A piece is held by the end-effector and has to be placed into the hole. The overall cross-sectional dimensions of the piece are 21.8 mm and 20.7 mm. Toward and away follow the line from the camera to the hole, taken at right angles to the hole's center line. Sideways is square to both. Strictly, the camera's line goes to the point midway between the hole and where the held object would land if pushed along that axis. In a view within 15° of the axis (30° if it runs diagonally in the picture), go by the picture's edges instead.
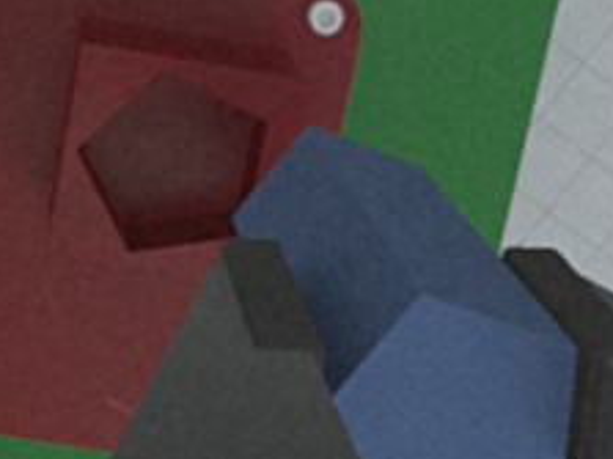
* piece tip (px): (333, 220)
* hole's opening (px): (176, 166)
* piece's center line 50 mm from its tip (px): (426, 377)
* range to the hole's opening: 21.1 cm
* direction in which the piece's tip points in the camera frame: [-0.04, -0.26, 0.96]
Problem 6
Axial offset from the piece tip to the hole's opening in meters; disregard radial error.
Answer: Hard to tell when looking along the axis: probably 0.0090 to 0.0310 m. A look from the side would help.
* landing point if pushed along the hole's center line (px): (316, 190)
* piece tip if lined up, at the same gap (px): (183, 195)
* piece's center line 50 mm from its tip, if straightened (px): (419, 376)
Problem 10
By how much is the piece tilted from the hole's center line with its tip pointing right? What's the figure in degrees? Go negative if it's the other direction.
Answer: -1
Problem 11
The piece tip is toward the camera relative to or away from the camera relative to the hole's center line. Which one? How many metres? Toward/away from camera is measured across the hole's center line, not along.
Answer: away, 0.0093 m
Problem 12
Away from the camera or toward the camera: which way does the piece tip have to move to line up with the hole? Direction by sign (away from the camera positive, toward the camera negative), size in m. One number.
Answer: -0.0093
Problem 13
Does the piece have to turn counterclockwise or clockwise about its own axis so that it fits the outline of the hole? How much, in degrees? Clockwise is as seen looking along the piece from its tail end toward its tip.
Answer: clockwise, 8°
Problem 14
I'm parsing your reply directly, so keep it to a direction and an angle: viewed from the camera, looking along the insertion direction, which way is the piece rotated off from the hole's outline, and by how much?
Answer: counterclockwise 8°
